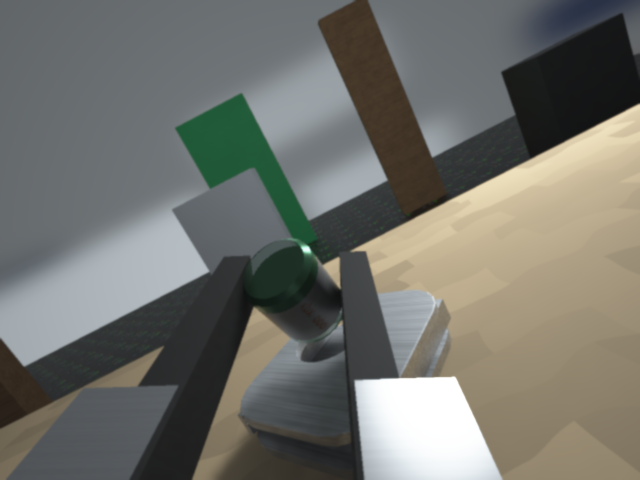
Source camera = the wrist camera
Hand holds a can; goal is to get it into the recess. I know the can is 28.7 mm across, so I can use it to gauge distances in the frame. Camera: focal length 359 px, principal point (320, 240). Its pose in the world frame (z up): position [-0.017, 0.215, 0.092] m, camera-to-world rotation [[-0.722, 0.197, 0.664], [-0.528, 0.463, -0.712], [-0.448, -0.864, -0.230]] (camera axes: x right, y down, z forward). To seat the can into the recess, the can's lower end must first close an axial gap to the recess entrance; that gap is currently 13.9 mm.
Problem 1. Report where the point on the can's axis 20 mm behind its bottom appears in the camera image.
(292, 288)
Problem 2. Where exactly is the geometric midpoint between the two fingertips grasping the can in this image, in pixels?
(296, 275)
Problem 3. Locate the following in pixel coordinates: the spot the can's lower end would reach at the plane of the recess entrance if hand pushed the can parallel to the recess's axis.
(329, 339)
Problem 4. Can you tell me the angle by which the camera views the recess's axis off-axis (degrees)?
62.9
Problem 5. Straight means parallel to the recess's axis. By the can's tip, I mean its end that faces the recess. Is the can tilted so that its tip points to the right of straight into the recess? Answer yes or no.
yes
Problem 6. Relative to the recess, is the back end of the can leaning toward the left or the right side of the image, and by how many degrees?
Toward the left side, 8.7 degrees
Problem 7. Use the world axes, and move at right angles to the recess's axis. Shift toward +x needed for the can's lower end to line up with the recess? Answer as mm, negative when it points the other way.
+1.4
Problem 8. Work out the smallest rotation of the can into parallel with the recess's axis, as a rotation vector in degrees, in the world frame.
[26, 16, 0]
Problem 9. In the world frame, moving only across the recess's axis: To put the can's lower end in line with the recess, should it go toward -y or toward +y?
-y
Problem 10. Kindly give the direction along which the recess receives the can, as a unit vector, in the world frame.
[0.00, 0.00, -1.00]
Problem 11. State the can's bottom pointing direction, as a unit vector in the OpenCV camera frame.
[0.42, 0.60, 0.68]
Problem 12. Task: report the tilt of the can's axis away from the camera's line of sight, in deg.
38.6
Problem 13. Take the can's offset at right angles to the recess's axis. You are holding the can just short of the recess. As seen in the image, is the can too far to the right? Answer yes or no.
No
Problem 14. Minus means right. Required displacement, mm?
-1.2 mm
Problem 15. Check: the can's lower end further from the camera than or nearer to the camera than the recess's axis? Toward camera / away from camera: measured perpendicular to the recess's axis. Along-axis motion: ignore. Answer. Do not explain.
Nearer
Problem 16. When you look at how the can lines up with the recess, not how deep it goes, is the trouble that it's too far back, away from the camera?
No
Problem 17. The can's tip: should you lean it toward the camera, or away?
toward
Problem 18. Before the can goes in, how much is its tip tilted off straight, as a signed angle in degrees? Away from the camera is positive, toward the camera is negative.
+29.3°
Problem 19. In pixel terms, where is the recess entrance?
(330, 335)
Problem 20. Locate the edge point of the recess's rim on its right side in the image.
(364, 315)
